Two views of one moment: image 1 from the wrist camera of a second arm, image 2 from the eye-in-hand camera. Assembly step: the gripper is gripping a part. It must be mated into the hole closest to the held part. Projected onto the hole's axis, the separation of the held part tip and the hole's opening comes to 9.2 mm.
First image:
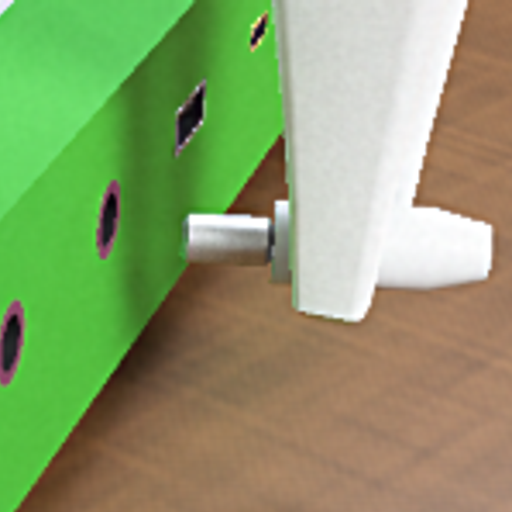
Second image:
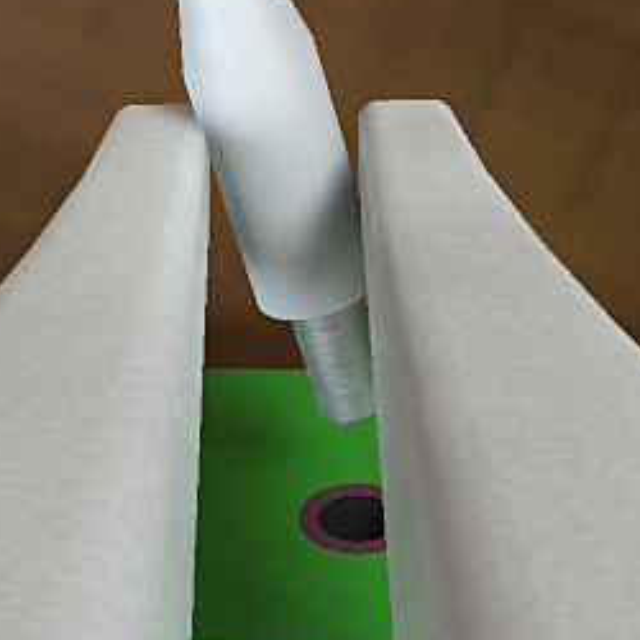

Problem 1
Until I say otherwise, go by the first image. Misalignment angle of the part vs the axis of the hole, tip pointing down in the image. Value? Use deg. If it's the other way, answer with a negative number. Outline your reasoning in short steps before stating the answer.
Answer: Tip at [181, 238]
30 mm back along its center line: [433, 251]
If it were straight, that would be at [428, 280]
The difference has a component of 30.3 px up in the image
At about 9.1 px/mm, that's 30.3 / 9.1 = 3.3 mm
Its rear end leans asin(3.3 / 30) = 6° that way, so its tip points down in the image
Answer: 6
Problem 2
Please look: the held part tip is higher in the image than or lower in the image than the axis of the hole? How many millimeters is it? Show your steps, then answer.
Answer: Tip at [181, 238], hole at [108, 219]
Gap along the axis ≈ 9.2 mm
Pushed straight in, it lands at [108, 225]
Its miss has a component of 5.7 px down in the image
Scale that way ≈ 8.89 px/mm
Offset = 5.7 / 8.89 = 0.6 mm
Answer: 0.6 mm lower
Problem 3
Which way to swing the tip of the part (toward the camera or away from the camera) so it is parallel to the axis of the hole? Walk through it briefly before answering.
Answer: If it were straight, the part would be seen about 76° from end-on
It's seen about 89° from end-on
Its rear end leans 89 - 76 = 13° away from the camera, so its tip points toward the camera
Answer: Away
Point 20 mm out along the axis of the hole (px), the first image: [269, 247]
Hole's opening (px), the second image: [358, 518]
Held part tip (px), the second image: [358, 409]
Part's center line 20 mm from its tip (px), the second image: [285, 176]
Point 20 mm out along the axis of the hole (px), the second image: [358, 287]
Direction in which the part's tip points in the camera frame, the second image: [0.27, 0.89, 0.38]
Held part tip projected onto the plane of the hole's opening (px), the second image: [358, 512]
